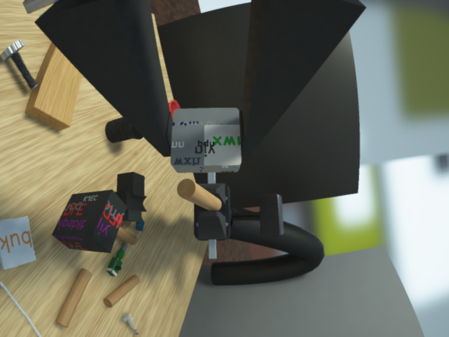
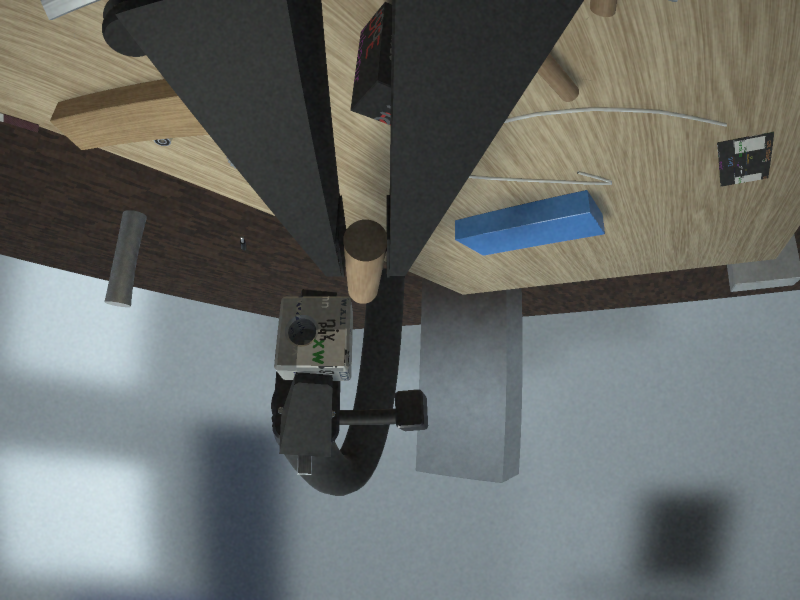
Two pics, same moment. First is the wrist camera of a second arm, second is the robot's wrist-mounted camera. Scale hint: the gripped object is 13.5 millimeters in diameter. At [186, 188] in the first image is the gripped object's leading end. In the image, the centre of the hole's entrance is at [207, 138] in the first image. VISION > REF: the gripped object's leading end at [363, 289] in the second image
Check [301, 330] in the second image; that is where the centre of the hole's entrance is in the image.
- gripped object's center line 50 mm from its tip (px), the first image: [209, 201]
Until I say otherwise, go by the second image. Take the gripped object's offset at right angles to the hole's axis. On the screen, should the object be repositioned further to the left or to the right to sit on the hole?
It should be repositioned further to the left.
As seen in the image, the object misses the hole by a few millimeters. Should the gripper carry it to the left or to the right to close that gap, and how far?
To the left, 32.5 mm
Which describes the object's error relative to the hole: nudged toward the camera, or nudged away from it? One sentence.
It's nudged away from the camera.
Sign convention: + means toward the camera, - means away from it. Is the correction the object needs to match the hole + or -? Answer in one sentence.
The correction is +.
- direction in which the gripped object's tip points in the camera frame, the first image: [-0.26, -0.30, -0.92]
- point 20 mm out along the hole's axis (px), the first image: [208, 149]
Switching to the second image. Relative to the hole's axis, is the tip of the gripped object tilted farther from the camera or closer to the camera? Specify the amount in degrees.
farther, 16°
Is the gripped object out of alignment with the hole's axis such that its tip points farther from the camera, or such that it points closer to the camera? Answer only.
farther
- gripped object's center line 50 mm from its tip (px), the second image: [364, 255]
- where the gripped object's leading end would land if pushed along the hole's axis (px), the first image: [182, 184]
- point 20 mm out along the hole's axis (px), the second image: [293, 312]
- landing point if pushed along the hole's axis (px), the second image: [364, 302]
